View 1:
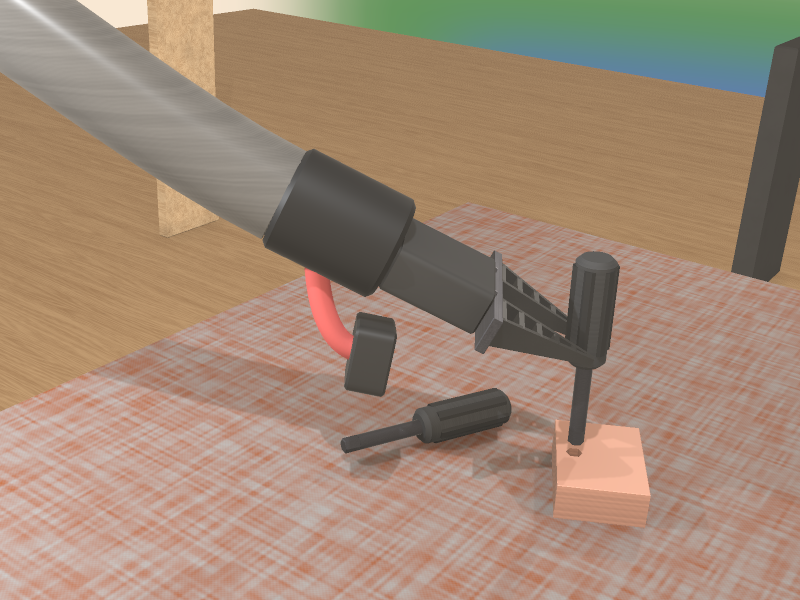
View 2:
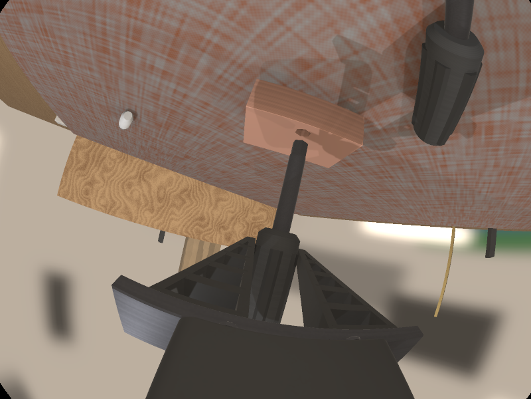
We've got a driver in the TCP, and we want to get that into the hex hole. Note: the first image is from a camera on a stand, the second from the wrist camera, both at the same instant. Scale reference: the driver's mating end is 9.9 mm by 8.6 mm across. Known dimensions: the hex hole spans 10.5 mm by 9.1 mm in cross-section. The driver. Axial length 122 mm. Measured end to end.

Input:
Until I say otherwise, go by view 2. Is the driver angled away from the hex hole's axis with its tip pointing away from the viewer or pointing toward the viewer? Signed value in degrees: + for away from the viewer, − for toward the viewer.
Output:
1
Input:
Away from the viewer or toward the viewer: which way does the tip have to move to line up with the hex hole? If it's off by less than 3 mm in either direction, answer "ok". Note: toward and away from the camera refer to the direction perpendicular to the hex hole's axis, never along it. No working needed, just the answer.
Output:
ok
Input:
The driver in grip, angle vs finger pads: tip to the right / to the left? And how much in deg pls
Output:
0°
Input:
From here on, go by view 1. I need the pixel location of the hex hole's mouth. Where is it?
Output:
[574, 452]
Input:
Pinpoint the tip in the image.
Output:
[575, 442]
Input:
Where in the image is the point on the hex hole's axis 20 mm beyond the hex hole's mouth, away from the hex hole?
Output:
[578, 424]
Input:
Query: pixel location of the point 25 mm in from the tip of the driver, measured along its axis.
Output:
[579, 406]
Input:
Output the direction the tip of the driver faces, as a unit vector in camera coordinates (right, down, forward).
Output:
[-0.03, 0.91, 0.41]
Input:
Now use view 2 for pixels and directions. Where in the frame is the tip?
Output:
[300, 142]
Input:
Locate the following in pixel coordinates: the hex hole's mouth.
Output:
[302, 132]
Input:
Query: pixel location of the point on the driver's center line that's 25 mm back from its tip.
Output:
[292, 180]
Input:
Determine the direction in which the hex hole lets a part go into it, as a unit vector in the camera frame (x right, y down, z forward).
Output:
[0.24, -0.96, 0.17]
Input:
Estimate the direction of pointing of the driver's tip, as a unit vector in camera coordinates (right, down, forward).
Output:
[0.24, -0.95, 0.18]
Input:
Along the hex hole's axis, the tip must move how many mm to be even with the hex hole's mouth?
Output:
7.4 mm
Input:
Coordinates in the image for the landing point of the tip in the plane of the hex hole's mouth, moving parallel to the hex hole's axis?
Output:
[302, 132]
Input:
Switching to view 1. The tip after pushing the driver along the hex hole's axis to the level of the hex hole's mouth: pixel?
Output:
[574, 452]
